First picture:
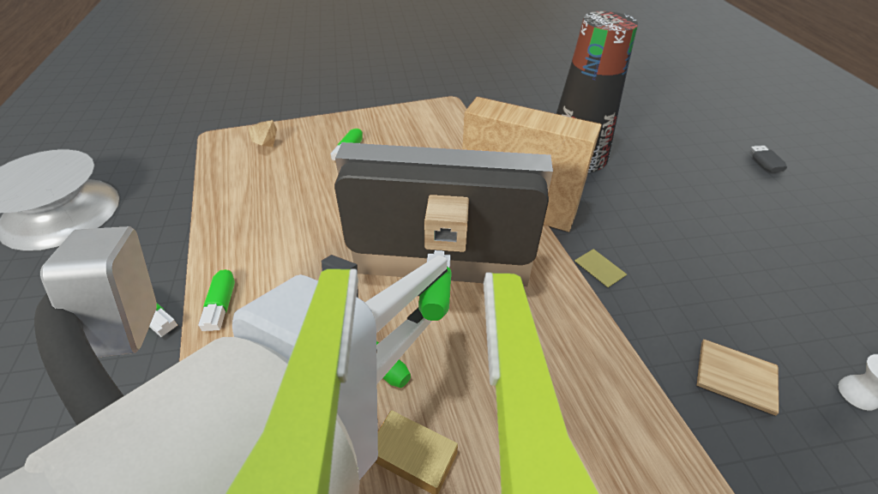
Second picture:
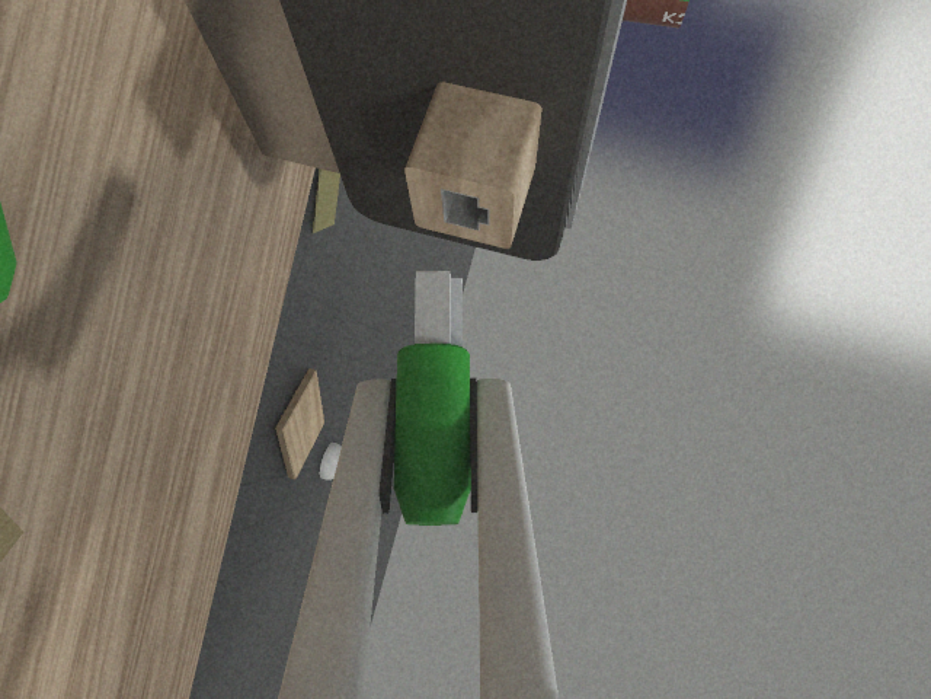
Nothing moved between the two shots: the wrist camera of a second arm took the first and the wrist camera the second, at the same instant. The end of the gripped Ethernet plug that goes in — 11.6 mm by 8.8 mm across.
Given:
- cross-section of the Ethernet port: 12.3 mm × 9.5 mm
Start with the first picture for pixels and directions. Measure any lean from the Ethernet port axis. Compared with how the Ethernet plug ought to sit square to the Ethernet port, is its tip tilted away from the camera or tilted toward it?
Away from the camera

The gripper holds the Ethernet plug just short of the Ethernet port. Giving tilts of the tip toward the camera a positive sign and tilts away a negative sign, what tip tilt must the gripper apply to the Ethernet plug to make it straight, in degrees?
+17°

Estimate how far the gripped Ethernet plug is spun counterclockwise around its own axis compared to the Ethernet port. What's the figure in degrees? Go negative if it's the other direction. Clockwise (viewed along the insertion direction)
-1
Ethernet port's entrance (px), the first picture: (445, 236)
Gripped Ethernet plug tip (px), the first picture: (438, 259)
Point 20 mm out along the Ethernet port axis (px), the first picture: (442, 262)
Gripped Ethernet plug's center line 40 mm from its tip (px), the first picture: (434, 303)
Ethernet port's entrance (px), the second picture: (460, 210)
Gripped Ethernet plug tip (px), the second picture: (434, 282)
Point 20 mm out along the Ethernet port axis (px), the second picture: (432, 294)
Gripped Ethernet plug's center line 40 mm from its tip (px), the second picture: (432, 486)
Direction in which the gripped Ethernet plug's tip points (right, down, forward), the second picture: [-0.01, -0.95, 0.31]
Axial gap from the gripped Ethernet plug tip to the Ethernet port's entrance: 18.2 mm
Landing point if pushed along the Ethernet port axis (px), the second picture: (460, 205)
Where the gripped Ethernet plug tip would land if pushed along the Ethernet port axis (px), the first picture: (441, 235)

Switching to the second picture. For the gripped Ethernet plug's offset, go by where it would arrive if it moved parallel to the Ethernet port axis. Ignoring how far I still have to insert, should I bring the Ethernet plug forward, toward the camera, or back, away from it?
I should bring it back.

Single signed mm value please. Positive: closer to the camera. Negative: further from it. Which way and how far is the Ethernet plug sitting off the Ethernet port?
1.9

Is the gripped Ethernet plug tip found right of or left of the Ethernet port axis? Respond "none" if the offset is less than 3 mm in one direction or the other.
none
